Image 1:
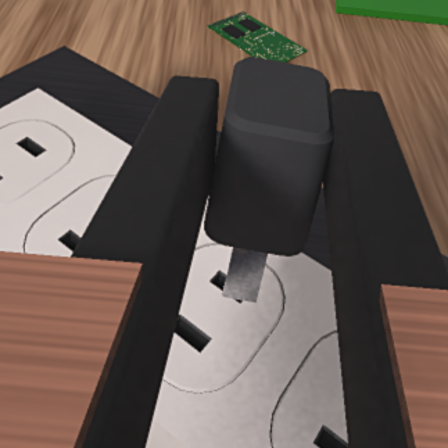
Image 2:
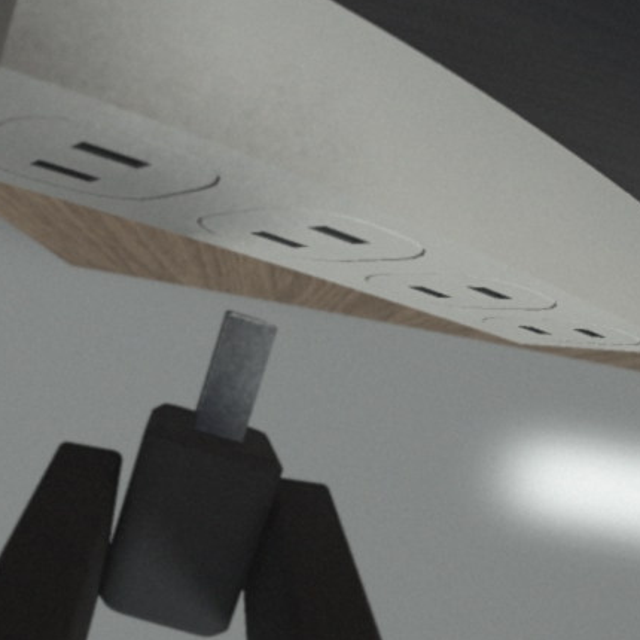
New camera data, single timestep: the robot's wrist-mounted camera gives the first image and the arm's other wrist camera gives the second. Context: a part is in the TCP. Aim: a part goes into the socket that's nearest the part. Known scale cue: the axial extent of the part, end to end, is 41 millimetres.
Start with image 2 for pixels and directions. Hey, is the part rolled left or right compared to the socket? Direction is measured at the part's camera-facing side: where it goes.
left
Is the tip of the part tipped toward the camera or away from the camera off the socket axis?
toward
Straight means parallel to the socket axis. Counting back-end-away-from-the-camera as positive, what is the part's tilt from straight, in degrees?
6 degrees
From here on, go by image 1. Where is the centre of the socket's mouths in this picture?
(210,308)
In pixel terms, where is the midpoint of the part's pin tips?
(242,270)
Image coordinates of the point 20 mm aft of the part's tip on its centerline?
(260,187)
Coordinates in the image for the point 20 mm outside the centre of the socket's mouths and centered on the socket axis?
(214,239)
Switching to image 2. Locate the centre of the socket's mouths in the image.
(307,237)
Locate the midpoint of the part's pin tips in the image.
(250,317)
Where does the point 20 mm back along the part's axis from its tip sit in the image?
(206,459)
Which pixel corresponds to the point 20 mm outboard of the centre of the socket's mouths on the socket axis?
(281,384)
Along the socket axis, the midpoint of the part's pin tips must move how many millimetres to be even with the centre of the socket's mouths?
12.1 mm
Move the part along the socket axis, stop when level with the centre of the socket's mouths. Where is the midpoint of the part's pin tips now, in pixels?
(266,229)
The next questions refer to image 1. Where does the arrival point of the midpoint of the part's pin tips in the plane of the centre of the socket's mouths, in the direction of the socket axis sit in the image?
(238,310)
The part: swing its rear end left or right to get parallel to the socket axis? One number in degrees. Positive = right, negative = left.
-6
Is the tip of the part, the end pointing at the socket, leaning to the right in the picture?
No
